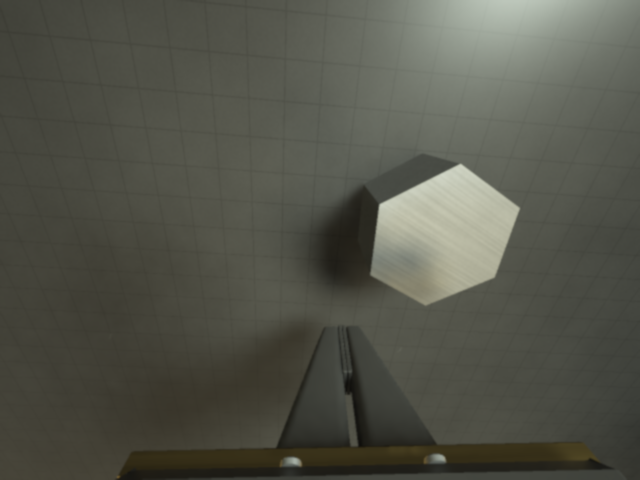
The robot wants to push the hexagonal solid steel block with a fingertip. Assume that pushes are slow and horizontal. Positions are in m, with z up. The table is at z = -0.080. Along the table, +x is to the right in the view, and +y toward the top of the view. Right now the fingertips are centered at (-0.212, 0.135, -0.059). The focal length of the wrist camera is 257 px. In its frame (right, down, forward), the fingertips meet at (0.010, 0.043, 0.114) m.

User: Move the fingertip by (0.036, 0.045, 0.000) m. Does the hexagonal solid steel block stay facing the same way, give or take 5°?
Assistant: No.

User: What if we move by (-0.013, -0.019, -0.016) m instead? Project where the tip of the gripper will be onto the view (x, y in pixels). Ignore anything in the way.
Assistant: (313, 339)

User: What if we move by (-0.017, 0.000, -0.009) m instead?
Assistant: (304, 322)
